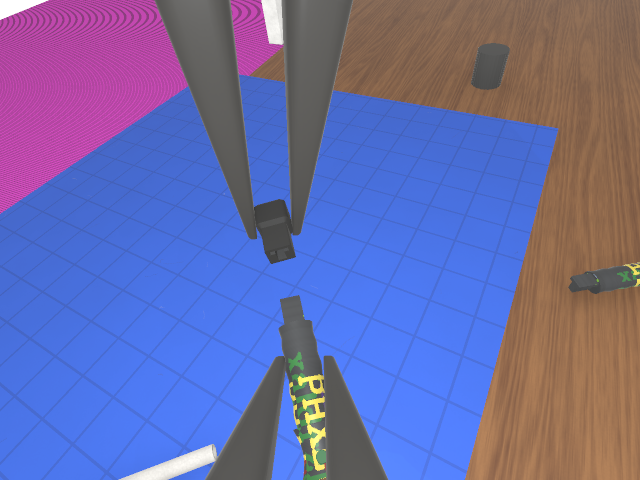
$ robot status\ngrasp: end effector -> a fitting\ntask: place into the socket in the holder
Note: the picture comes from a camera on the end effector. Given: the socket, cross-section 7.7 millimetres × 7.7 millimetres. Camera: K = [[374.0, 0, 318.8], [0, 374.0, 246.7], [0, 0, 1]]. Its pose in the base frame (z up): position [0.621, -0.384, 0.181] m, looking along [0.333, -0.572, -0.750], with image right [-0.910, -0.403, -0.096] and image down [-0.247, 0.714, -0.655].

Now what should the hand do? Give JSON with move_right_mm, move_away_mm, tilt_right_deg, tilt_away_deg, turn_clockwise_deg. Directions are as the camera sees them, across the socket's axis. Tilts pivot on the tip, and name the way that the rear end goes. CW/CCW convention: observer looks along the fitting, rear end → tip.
{"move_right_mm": -0.1, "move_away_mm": 0.1, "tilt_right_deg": 0, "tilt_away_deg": 0, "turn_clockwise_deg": -8}
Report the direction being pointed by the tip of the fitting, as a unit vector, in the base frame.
[0.58, -0.79, 0.19]
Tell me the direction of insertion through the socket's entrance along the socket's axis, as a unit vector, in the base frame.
[0.58, -0.79, 0.19]
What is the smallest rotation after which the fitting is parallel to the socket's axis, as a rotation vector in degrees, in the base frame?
[0, 0, 0]
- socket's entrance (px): (280, 254)
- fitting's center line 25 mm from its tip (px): (303, 366)
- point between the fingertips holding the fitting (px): (304, 361)
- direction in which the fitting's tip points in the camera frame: [-0.22, -0.84, 0.50]
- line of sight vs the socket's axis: 59°
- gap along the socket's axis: 21 mm
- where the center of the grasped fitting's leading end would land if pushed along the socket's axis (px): (280, 254)
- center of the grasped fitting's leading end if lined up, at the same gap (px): (290, 300)
